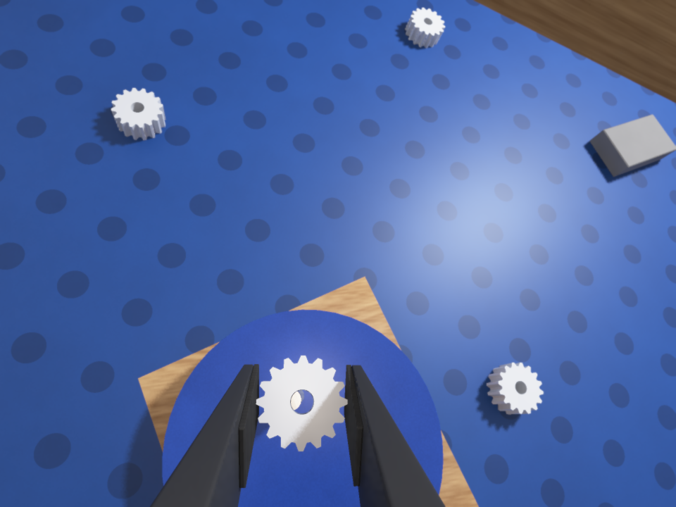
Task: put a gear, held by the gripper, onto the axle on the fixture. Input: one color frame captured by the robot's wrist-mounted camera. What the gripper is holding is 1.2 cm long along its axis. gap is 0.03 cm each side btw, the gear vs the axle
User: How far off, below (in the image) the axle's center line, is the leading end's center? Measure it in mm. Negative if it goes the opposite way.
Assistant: 0.5

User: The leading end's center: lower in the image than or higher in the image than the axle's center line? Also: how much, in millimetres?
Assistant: Lower, 0.5 mm

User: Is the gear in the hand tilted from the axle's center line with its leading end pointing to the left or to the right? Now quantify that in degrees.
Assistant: Left, 1 deg

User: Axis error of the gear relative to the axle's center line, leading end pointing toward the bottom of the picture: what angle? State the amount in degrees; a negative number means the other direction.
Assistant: 2

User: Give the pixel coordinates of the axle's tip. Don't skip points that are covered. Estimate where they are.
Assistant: [290, 399]

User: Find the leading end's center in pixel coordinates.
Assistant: [302, 401]

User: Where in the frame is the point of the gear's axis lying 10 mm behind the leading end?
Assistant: [302, 401]

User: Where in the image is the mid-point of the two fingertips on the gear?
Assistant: [302, 388]

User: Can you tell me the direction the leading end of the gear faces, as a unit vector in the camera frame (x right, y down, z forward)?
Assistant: [-0.08, 0.31, 0.95]

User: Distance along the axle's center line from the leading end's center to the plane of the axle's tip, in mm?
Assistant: Unclear when looking along the axis: about 0 to 8 mm. A look from the side would settle it.

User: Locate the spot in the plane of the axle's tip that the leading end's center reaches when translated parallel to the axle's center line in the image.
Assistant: [302, 401]

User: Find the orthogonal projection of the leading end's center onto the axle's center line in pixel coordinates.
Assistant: [290, 400]

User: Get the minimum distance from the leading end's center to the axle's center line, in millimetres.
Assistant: 3.5 mm
